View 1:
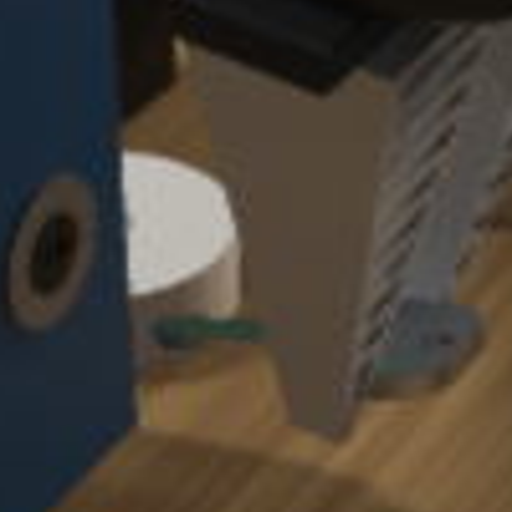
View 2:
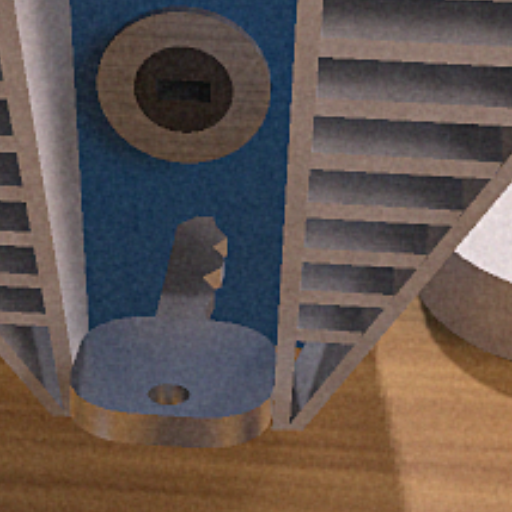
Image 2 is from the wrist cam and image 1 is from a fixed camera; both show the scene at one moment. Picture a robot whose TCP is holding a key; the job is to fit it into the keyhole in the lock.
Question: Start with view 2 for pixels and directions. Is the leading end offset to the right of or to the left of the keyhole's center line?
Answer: Right
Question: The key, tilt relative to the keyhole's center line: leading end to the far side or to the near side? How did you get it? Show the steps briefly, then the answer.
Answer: Leading end at (205, 225)
30 mm back along its center line: (181, 342)
If it were straight, that would be at (182, 395)
The difference has a component of 47.3 px to the near side
At about 7.08 px/mm, that's 47.3 / 7.08 = 6.7 mm
Its back end leans asin(6.7 / 30) = 13° that way, so its leading end points to the far side
=> Far side
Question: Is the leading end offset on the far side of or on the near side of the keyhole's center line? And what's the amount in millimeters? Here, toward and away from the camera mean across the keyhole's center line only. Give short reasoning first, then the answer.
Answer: View 2: leading end at (205, 225), keyhole at (183, 90)
View 1: leading end at (157, 328), keyhole at (53, 253)
Let g be the gap along the axis, d the offset away from view 2's camera, and s the offset to the right in view 2
s ≈ 5.0 mm
In view 2 it looks 15.2 mm out along the axis: 0.53 g + 0.85 d - 0.02 s = 15.2
In view 1 it looks 16.0 mm out along the axis: 0.88 g + 0.25 d + 0.41 s = 16.0
Solving: g = 13.1 mm, d = 9.9 mm
=> Far side, 9.9 mm
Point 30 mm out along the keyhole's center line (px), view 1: (250, 311)
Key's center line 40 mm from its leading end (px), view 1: (415, 350)
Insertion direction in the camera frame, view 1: [-0.89, -0.26, 0.36]
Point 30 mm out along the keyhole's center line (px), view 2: (158, 239)
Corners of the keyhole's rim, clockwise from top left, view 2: (156, 78), (210, 81), (210, 102), (156, 99)
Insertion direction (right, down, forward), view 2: [0.07, -0.68, 0.73]
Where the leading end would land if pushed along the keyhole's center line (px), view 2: (213, 163)
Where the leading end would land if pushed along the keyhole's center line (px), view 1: (73, 303)
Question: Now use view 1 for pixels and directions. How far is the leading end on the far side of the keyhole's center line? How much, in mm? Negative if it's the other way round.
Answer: 9.5
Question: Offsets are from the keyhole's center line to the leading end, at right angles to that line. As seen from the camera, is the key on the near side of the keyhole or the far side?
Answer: far
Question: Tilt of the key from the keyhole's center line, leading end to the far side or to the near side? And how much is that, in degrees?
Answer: Far side, 8 degrees
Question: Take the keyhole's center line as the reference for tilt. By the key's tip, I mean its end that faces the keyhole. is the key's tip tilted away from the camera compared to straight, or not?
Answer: yes
